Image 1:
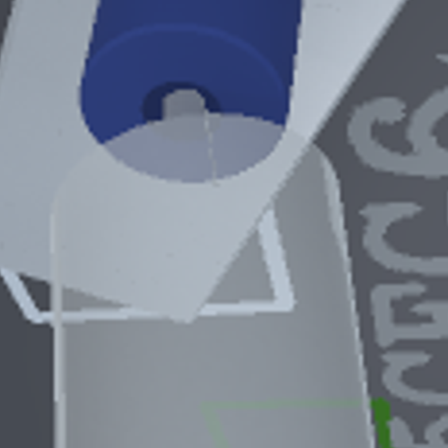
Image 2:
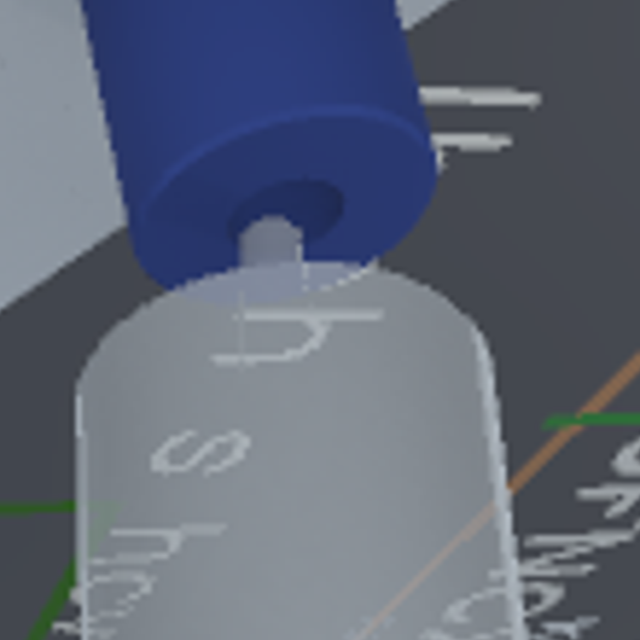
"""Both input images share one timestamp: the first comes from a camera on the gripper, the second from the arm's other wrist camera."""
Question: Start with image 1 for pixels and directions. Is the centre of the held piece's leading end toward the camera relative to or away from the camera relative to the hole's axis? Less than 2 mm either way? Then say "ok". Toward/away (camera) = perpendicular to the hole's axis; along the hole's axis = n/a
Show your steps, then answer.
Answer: Image 1: leading end at (183, 104), hole at (181, 112)
Image 2: leading end at (270, 239), hole at (285, 217)
Let g be the gap along the axis, d the offset away from image 1's camera, and s the offset to the right in image 1
s ≈ 0.1 mm
In image 1 it looks -0.7 mm out along the axis: 0.73 g + 0.69 d = -0.7
In image 2 it looks 0.9 mm out along the axis: 0.84 g - 0.34 d - 0.42 s = 0.9
Solving: g = 0.5 mm, d = -1.5 mm
So: ok
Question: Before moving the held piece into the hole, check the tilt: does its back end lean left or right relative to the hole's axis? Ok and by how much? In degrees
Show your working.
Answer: Leading end at (183, 104)
30 mm back along its center line: (208, 410)
If it were straight, that would be at (131, 403)
The difference has a component of 77.1 px right
At about 12.88 px/mm, that's 77.1 / 12.88 = 6.0 mm
Its back end leans asin(6.0 / 30) = 12° that way, so its leading end points left
So: right, 12°
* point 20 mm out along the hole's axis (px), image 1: (148, 301)
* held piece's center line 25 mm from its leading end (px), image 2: (296, 601)
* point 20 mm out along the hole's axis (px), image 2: (357, 519)
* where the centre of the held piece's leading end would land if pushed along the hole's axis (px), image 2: (268, 231)
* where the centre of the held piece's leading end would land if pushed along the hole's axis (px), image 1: (184, 100)
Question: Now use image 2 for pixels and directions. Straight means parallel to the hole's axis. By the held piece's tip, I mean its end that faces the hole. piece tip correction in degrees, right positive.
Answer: -7
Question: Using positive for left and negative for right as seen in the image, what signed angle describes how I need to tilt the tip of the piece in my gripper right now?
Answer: 7°
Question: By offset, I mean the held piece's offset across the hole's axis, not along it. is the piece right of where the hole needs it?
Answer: no
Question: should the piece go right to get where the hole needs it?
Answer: yes
